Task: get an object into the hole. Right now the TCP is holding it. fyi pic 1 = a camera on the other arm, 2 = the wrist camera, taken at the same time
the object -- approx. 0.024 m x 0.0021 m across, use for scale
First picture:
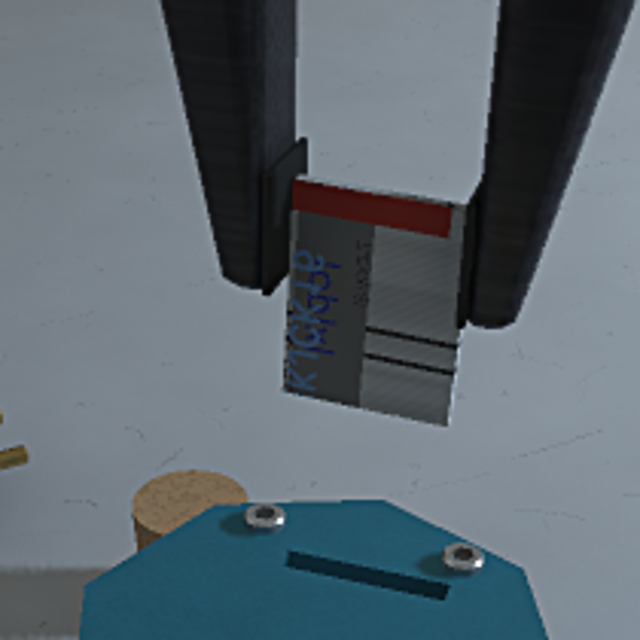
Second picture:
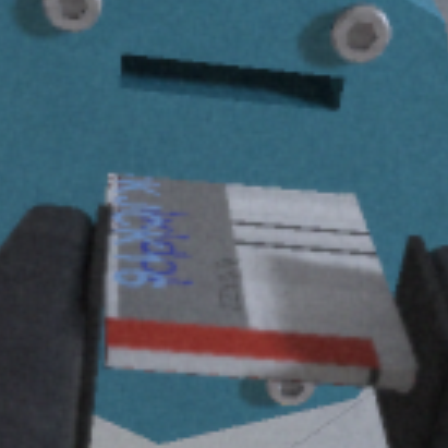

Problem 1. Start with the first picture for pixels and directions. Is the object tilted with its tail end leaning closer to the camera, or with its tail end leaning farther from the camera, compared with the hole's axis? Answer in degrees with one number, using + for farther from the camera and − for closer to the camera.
0

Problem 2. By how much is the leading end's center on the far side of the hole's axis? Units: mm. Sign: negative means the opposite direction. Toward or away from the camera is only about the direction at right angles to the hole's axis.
-0.1

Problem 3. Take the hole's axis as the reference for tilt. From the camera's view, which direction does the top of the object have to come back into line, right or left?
Left

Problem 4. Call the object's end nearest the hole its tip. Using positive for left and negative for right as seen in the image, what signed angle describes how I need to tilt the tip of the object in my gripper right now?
-2°

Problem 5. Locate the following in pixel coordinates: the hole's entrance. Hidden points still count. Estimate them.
x=365, y=575

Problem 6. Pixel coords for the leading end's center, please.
x=365, y=406

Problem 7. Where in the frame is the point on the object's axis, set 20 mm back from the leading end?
x=377, y=277

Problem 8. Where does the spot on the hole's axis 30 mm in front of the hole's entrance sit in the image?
x=374, y=407

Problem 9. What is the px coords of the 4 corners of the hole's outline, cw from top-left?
x=288, y=550, x=450, y=584, x=444, y=601, x=280, y=565

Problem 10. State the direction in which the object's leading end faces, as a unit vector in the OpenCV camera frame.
[-0.08, 0.84, 0.53]

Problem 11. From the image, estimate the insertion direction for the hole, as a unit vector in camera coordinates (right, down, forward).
[-0.04, 0.85, 0.53]

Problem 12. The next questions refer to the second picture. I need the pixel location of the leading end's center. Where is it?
x=230, y=193

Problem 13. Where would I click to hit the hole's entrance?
x=231, y=82

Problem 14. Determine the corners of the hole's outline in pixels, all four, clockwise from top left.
x=121, y=53, x=345, y=77, x=338, y=111, x=118, y=88

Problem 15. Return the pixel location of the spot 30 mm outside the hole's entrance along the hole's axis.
x=243, y=190

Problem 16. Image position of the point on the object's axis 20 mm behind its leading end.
x=248, y=293

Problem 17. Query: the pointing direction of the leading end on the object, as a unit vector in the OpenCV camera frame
[-0.02, -0.57, 0.82]

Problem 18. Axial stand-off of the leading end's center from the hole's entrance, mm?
30.2 mm

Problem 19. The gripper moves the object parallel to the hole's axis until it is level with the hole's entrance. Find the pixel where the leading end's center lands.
x=221, y=85

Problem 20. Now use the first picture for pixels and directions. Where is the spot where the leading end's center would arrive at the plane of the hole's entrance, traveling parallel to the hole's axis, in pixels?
x=356, y=575
